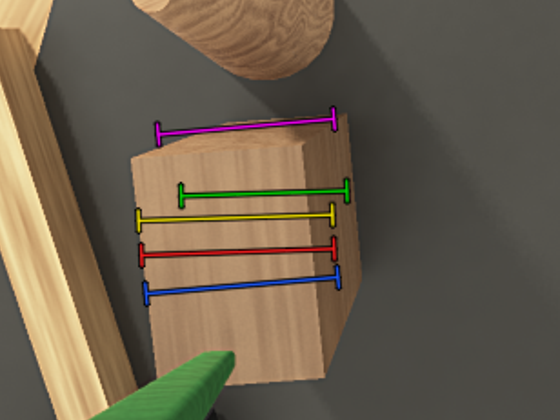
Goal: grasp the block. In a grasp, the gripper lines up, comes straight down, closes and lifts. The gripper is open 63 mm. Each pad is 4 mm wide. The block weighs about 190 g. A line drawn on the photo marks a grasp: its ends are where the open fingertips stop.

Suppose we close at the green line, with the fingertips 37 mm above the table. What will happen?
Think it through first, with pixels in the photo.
Open fingertips: [181, 196] and [346, 190]
Way in: clear.
The fingers overlap it by 45 mm from their tips.
Width at the pads: 52 mm
Once gripped, the pads press on it head-on.
Weight: about 190 g
Center of mass: [267, 230], 13 mm horizontally from the middle of where it's gripped
The pads can hold that.
Answer: It's held firmly, and lifts cleanly.
